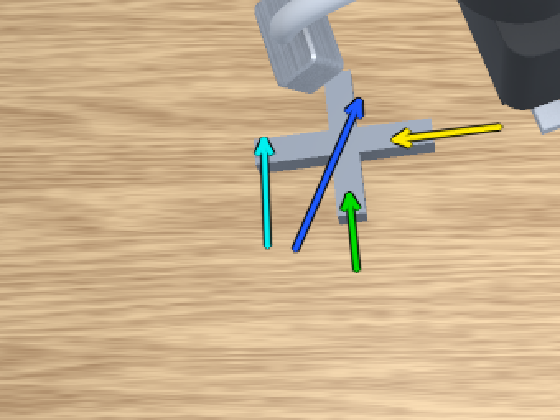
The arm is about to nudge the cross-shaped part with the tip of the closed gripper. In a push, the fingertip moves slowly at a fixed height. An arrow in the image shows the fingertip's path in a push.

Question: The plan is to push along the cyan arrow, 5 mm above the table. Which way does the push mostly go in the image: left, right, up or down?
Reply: up

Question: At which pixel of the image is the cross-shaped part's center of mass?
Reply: (345, 145)

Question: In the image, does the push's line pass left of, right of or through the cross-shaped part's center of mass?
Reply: Left of it

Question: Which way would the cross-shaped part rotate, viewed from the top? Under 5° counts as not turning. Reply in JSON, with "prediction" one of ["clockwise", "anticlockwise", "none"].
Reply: {"prediction": "clockwise"}
